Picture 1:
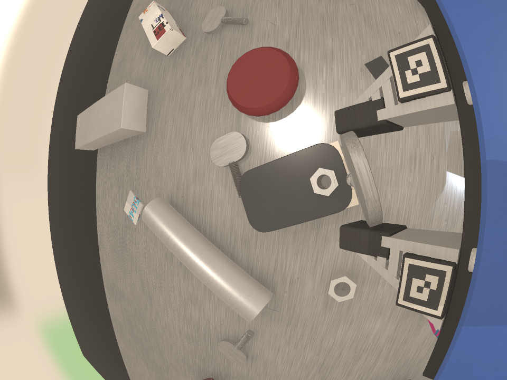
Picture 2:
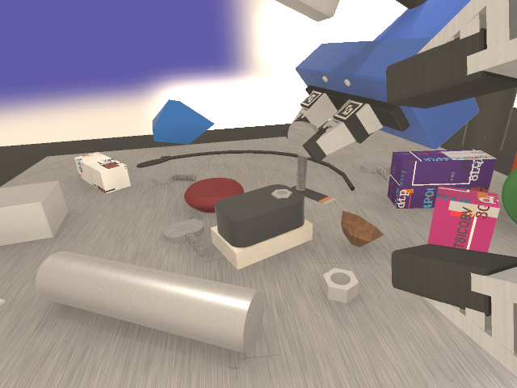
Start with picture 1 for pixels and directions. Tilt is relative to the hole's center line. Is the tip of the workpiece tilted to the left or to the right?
The tip is tilted to the left.

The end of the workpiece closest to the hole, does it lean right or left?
It leans left.

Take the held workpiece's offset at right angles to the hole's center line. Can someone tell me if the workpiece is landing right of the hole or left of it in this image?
It's landing right of it.

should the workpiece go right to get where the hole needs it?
no

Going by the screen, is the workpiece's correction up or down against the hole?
The correction is down on the screen.

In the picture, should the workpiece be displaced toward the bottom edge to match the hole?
Yes

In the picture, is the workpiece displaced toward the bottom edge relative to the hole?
No
